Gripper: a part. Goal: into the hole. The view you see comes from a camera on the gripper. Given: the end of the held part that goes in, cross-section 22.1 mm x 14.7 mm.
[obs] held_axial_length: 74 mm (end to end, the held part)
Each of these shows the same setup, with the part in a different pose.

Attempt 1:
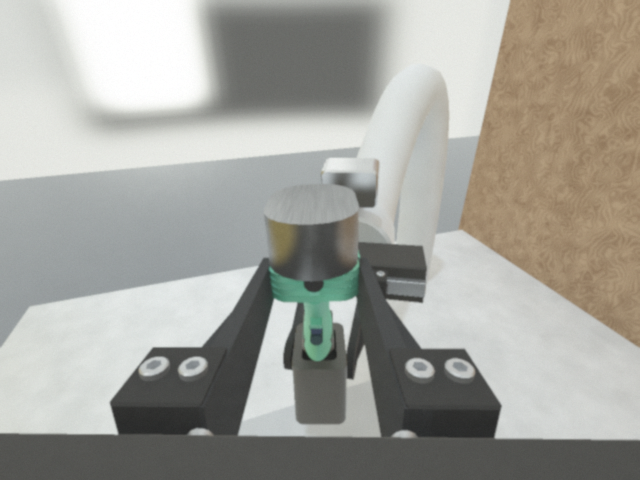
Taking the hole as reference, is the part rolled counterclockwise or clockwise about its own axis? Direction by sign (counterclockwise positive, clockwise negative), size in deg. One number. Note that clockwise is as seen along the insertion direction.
0
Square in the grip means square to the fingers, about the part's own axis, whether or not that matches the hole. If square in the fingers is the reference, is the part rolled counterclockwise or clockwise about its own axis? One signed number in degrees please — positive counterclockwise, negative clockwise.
0
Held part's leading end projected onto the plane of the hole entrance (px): [318, 343]

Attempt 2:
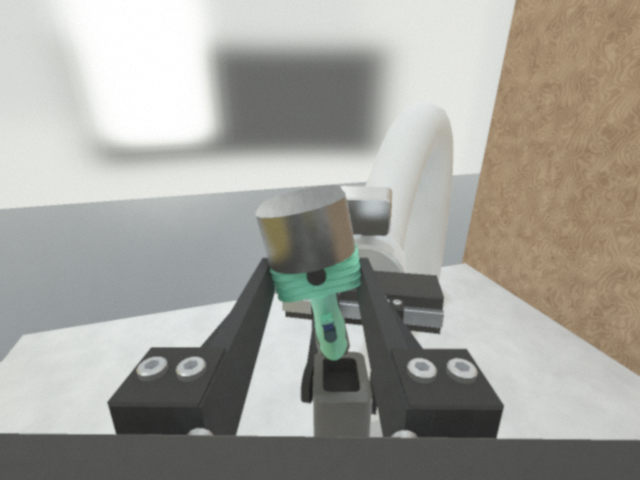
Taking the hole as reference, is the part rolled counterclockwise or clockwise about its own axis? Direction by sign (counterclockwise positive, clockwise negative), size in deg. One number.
4
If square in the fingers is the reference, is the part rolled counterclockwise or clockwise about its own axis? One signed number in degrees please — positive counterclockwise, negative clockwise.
4
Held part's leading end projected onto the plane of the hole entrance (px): [334, 362]

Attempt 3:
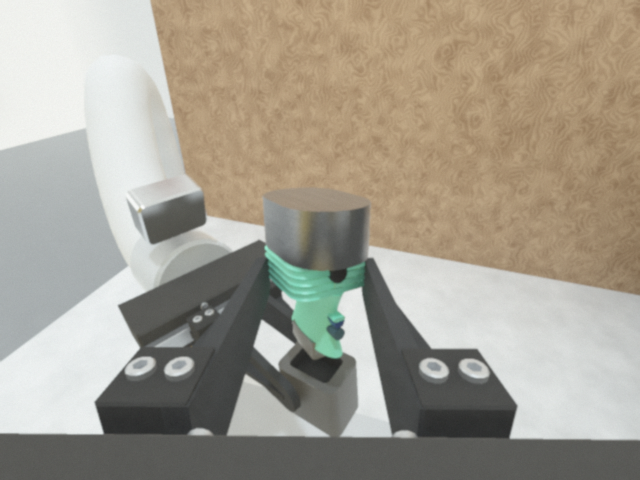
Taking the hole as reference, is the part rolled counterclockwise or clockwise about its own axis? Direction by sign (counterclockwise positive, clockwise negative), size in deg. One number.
-25
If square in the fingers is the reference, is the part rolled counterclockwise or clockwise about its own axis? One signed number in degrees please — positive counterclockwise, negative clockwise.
30
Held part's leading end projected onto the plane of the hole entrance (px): [317, 364]

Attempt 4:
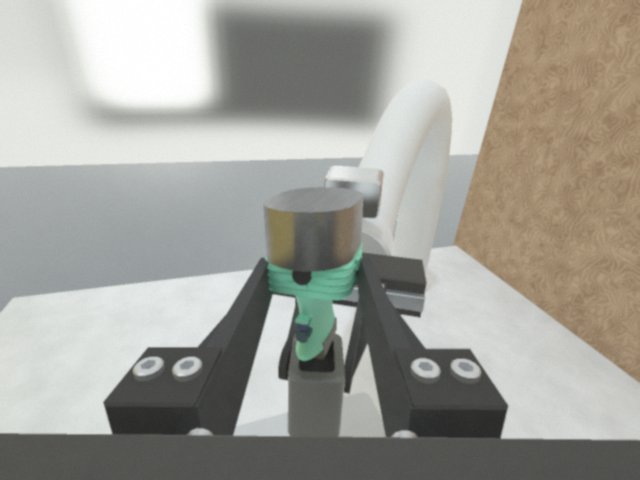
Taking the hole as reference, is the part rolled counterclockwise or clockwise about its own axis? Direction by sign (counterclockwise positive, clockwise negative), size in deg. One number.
-16
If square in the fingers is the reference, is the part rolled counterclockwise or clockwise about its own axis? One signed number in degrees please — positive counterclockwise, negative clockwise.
-16
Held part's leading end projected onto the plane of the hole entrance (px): [317, 351]

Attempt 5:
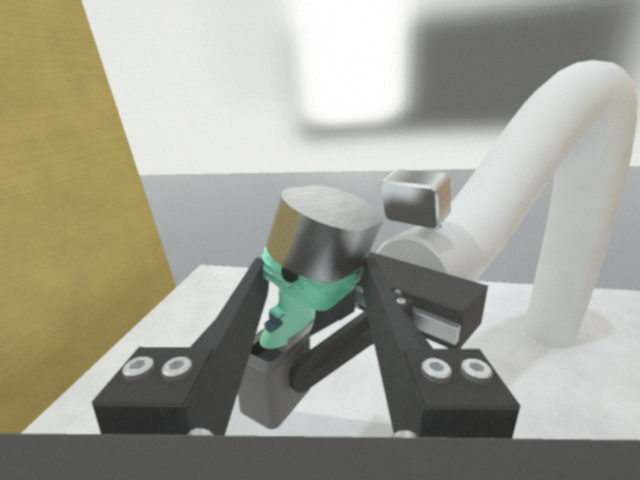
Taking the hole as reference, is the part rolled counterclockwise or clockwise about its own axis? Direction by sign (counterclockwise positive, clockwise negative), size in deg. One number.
1
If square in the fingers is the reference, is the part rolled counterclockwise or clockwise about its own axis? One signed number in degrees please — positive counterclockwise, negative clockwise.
-31
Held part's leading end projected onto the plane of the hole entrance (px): [285, 344]

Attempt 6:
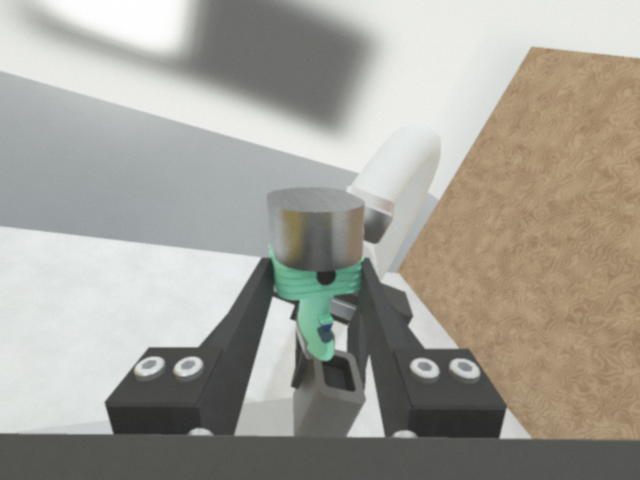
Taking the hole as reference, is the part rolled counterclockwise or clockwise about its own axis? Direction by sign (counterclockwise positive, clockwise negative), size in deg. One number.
10
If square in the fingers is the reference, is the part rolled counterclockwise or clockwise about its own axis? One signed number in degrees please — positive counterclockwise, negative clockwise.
16
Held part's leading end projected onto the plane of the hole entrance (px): [306, 365]
